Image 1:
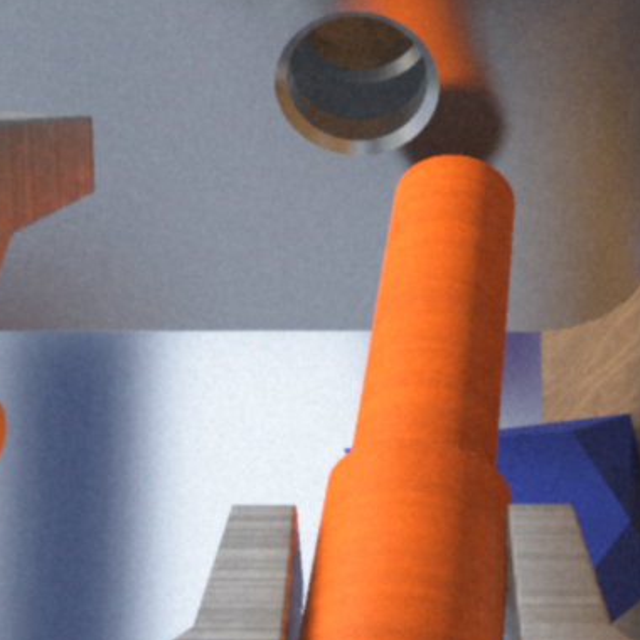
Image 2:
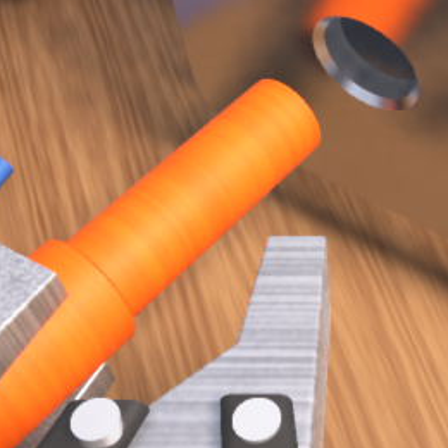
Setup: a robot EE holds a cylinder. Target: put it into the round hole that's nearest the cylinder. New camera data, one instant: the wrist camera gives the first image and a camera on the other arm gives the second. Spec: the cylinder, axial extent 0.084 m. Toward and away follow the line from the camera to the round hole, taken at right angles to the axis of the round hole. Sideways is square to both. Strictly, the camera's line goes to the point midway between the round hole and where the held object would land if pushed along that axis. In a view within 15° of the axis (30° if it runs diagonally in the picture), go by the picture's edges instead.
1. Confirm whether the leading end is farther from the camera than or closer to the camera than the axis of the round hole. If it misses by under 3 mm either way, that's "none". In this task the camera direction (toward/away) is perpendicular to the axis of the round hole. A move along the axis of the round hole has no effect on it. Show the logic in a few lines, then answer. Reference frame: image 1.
Image 1: leading end at (454, 202), round hole at (356, 86)
Image 2: leading end at (285, 116), round hole at (365, 64)
Let g be the gap along the axis, d the offset away from image 1's camera, and s the offset to the right in image 1
s ≈ 13.0 mm
In image 1 it looks 14.2 mm out along the axis: 0.52 g + 0.85 d - 0.07 s = 14.2
In image 2 it looks 16.3 mm out along the axis: 0.84 g + 0.25 d + 0.48 s = 16.3
Solving: g = 8.2 mm, d = 12.8 mm
Final answer: farther
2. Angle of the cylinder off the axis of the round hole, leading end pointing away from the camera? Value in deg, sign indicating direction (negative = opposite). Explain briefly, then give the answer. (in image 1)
If it were straight, the cylinder would be seen about 37° from end-on
It's seen about 42° from end-on
Its tail end leans 42 - 37 = 5° farther from the camera, so its leading end points closer to the camera
Final answer: -5
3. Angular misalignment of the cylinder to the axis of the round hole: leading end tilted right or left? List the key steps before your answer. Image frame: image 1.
Leading end at (454, 202)
50 mm back along its center line: (416, 516)
If it were straight, that would be at (470, 493)
The difference has a component of 53.3 px left
At about 9.54 px/mm, that's 53.3 / 9.54 = 5.6 mm
Its tail end leans asin(5.6 / 50) = 6° that way, so its leading end points right
Final answer: right
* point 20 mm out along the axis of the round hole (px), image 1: (352, 175)
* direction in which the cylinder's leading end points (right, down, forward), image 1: [0.11, -0.75, 0.65]
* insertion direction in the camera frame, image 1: [0.00, -0.69, 0.72]
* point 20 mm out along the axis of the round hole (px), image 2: (299, 145)
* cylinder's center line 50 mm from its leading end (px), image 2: (75, 301)
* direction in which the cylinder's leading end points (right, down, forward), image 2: [0.59, -0.57, 0.58]
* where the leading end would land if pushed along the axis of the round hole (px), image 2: (311, 85)
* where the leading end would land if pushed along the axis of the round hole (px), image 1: (453, 166)
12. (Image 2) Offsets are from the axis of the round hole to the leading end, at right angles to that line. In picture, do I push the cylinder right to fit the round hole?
Yes
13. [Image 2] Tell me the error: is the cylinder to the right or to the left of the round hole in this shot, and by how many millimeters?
To the left, 5.1 millimeters
